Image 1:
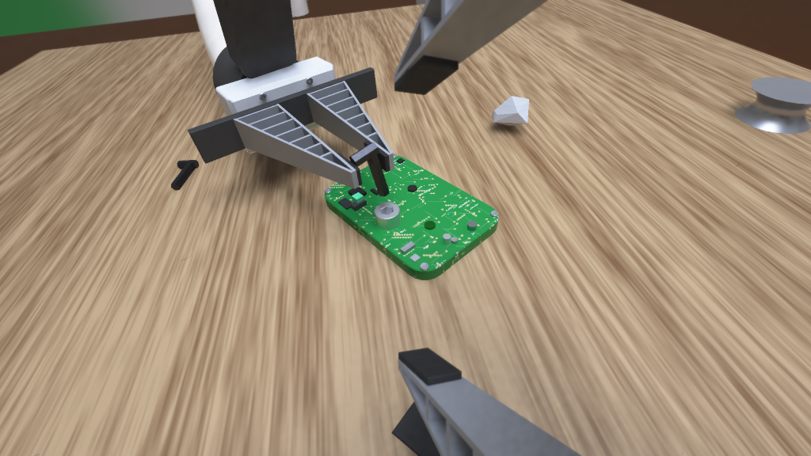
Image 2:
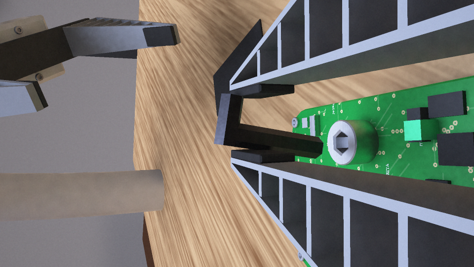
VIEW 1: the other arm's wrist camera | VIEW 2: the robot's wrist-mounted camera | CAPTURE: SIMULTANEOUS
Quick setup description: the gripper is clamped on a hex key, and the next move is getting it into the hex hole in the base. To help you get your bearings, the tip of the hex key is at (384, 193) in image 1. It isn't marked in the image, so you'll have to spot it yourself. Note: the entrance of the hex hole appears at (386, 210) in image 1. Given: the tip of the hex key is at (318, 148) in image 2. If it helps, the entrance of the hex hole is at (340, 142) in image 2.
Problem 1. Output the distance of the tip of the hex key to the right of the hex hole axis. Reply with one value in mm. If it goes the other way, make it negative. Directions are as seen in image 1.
0
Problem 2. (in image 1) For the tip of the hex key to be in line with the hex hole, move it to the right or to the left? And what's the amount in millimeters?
0 mm
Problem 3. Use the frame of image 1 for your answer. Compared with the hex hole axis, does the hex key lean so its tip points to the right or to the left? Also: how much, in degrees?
8° right
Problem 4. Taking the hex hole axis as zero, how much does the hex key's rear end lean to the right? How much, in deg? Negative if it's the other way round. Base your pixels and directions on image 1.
-8
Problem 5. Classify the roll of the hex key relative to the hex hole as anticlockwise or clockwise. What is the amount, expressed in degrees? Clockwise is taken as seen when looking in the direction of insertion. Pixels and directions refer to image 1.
4° clockwise
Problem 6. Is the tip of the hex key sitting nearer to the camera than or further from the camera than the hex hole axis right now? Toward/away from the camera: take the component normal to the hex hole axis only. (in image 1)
Further
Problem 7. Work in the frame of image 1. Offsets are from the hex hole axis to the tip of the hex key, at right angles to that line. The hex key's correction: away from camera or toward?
Toward the camera.
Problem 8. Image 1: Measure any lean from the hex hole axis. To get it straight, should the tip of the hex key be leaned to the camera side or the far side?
Lean it 6° to the camera side.
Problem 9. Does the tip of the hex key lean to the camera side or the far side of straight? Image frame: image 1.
It leans to the far side, by 6°.
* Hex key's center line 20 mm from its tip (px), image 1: (375, 167)
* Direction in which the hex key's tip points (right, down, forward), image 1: [0.20, 0.62, 0.76]
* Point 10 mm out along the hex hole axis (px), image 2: (315, 143)
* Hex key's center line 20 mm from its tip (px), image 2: (263, 139)
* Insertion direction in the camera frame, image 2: [0.93, -0.02, 0.38]
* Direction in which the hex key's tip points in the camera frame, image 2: [0.92, 0.15, 0.37]
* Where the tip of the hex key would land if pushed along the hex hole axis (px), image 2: (345, 146)
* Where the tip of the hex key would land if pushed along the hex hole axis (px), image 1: (386, 207)
